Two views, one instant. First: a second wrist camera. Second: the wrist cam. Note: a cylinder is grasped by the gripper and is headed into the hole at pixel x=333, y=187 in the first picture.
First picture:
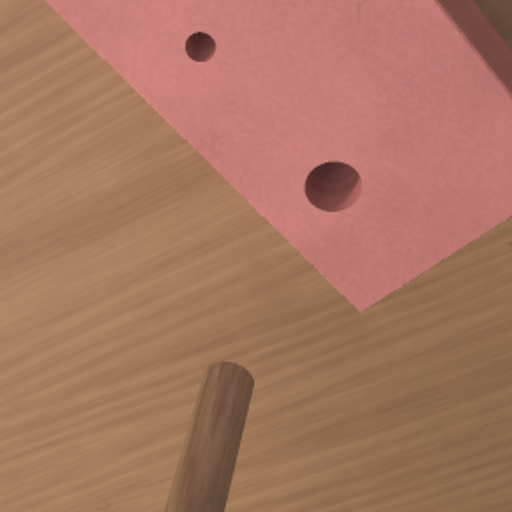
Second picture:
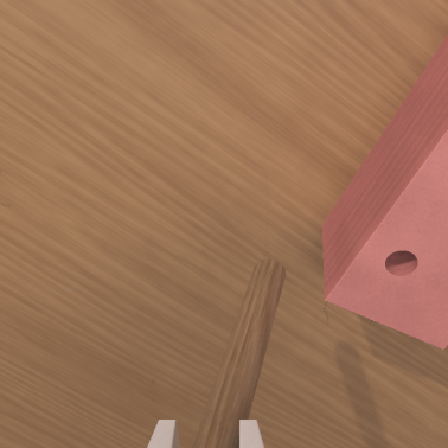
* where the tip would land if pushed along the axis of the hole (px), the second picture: [271, 251]

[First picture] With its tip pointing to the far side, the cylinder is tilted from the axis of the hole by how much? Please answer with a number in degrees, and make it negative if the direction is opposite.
-5
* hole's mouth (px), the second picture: [401, 263]
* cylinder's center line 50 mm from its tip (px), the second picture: [227, 411]
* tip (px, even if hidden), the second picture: [270, 271]
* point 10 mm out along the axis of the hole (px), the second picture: [406, 287]

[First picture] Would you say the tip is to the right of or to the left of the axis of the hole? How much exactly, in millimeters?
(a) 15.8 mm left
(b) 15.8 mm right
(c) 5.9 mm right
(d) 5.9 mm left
a
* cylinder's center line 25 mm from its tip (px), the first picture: [198, 495]
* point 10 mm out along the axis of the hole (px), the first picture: [335, 221]

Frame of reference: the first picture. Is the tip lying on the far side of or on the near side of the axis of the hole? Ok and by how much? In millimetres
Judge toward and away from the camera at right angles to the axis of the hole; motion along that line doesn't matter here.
far side, 32.4 mm

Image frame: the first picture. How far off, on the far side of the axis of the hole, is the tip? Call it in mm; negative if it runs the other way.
32.4
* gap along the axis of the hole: 8.7 mm
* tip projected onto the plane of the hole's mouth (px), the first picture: [232, 345]
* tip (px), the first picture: [229, 378]

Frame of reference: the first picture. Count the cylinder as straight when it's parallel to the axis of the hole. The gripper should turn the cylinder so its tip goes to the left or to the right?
So the tip goes to the left.

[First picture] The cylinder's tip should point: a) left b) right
a

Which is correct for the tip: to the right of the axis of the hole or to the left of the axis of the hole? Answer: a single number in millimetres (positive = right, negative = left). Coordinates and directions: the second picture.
-35.5
